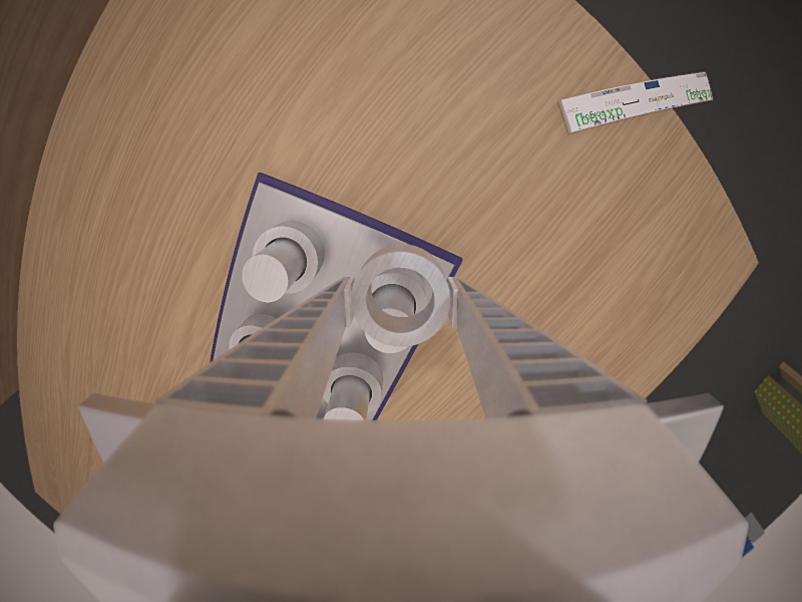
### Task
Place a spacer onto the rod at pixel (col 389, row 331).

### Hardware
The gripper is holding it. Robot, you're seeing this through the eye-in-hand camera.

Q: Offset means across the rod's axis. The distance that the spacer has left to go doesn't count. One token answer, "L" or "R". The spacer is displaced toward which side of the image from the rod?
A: R

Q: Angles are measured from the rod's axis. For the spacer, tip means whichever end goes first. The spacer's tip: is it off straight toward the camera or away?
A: Away, by 4°.

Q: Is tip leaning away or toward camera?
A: away

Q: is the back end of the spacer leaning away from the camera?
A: no

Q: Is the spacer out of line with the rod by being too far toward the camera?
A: Yes
